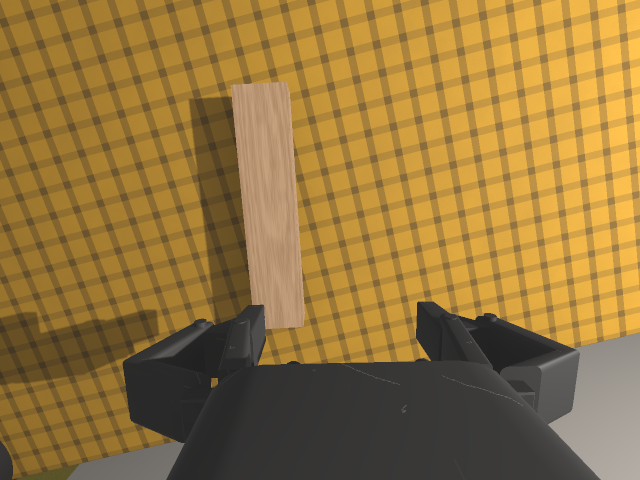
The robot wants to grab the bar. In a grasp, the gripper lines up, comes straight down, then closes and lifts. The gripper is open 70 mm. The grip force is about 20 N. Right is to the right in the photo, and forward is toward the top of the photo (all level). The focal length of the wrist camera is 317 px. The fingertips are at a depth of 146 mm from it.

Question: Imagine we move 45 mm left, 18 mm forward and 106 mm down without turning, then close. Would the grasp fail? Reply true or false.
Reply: false

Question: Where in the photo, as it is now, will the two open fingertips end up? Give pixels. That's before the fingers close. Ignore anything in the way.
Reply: (227, 243) and (317, 241)
